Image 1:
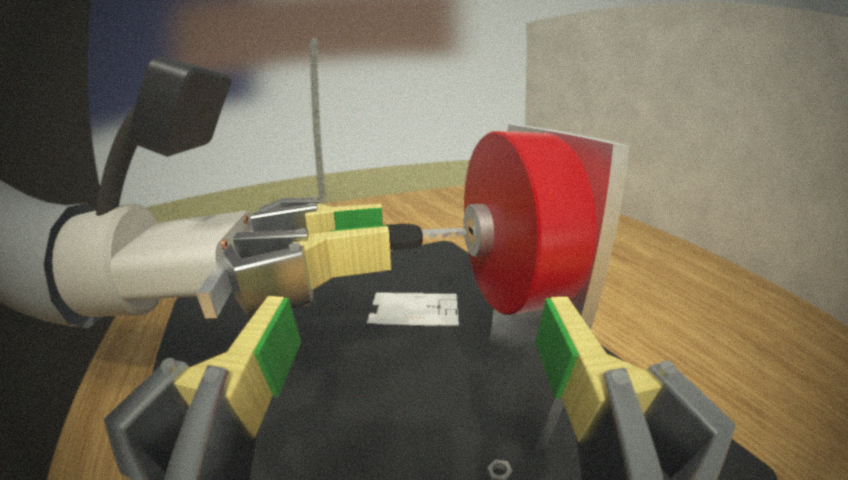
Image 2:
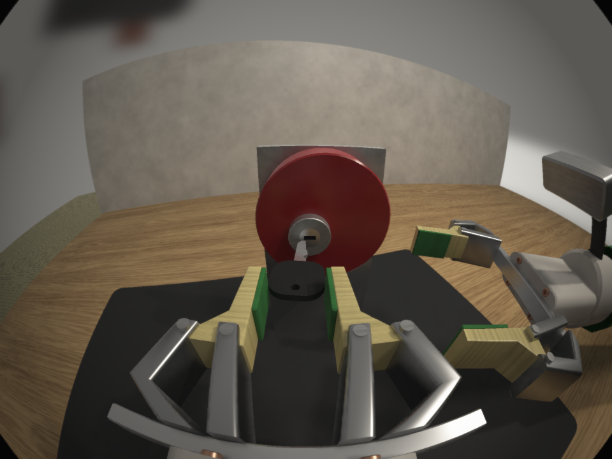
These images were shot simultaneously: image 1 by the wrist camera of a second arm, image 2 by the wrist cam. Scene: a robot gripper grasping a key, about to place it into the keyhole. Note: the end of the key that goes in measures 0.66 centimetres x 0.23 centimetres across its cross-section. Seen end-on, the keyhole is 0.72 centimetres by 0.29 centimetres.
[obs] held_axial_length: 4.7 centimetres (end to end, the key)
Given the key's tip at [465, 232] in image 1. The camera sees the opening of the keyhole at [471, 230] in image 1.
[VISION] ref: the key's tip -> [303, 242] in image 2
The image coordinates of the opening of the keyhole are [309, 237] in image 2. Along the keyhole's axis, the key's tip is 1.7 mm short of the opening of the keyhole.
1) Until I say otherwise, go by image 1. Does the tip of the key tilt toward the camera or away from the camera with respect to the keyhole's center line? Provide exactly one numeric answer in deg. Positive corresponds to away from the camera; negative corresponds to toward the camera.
-5
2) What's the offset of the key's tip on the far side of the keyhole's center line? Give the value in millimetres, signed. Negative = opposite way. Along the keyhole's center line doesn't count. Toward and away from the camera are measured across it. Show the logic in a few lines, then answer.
Image 1: tip at [465, 232], keyhole at [471, 230]
Image 2: tip at [303, 242], keyhole at [309, 237]
Let g be the gap along the axis, d the offset away from image 1's camera, and s the offset downward in image 1
s ≈ 0.5 mm
In image 1 it looks 2.9 mm out along the axis: 0.95 g + 0.32 d = 2.9
In image 2 it looks -3.6 mm across the axis (right is positive): -0.94 d + 0.33 s = -3.6
Solving: g = 1.7 mm, d = 4.0 mm
Answer: 4.0
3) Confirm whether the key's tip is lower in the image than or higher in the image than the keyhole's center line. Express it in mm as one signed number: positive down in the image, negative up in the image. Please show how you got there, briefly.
Tip at [465, 232], keyhole at [471, 230]
Gap along the axis ≈ 1.7 mm
Pushed straight in, it lands at [468, 231]
Its miss has a component of 1.0 px down in the image
Scale that way ≈ 2.02 px/mm
Offset = 1.0 / 2.02 = 0.5 mm
Answer: 0.5
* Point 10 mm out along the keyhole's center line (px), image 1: [451, 232]
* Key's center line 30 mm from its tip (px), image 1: [405, 235]
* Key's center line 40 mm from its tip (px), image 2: [296, 286]
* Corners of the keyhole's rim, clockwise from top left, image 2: [303, 235], [315, 235], [315, 240], [303, 240]
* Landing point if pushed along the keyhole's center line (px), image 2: [303, 240]
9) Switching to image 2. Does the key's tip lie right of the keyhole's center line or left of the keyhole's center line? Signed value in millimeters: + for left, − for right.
3.6
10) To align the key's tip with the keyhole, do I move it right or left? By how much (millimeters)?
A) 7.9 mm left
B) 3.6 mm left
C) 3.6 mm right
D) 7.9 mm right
C
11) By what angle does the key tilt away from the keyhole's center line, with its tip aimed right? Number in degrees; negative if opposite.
5
